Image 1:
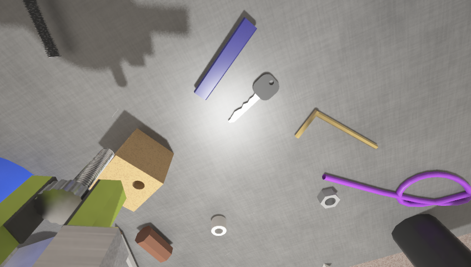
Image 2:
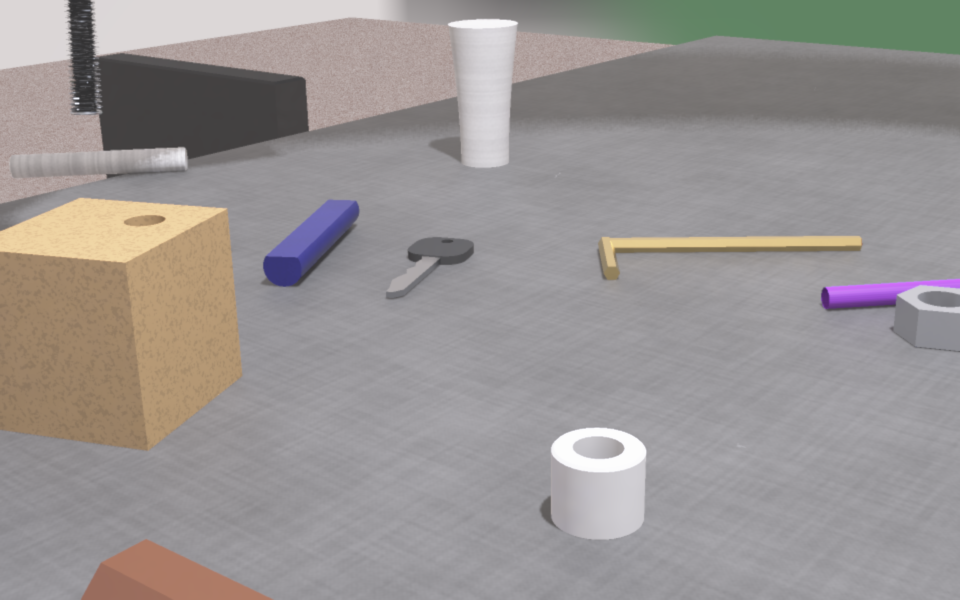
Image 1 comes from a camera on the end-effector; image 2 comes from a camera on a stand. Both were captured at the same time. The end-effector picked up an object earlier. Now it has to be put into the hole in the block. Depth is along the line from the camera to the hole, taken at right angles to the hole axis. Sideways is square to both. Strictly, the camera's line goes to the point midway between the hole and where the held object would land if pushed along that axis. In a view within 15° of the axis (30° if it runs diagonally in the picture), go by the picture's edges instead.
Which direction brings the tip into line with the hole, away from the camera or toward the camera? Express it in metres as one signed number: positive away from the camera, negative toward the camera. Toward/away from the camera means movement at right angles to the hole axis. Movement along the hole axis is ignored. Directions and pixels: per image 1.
+0.032
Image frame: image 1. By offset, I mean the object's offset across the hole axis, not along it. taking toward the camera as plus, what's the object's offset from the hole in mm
+32 mm
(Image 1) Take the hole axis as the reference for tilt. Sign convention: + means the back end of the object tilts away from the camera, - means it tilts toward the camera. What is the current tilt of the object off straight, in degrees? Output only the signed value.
-7
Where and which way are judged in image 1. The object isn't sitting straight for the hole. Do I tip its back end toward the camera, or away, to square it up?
Away
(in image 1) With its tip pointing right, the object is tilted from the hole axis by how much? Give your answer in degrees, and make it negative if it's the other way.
-1
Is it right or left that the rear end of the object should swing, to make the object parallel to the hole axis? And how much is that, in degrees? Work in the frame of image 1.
Left, 1°
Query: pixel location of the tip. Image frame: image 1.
(107, 153)
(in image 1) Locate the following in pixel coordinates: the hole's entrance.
(138, 185)
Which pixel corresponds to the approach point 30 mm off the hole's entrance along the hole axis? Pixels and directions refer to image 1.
(122, 216)
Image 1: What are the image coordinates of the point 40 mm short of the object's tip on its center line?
(69, 198)
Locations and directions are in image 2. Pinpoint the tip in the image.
(86, 113)
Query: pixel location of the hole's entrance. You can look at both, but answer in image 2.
(144, 220)
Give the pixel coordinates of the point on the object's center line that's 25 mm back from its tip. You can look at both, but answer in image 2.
(80, 10)
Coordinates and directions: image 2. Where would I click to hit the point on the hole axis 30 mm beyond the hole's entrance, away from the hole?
(129, 87)
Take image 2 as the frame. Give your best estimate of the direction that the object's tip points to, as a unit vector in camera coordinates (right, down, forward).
[-0.01, 0.98, 0.22]
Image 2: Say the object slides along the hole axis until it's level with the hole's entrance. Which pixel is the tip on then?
(94, 183)
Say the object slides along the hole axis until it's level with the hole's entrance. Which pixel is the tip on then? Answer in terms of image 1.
(119, 138)
